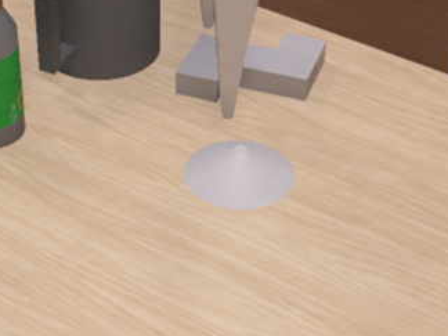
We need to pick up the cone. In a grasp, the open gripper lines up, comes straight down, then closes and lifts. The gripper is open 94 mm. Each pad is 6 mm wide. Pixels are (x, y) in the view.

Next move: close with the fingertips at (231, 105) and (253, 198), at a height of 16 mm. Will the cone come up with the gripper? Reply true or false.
false
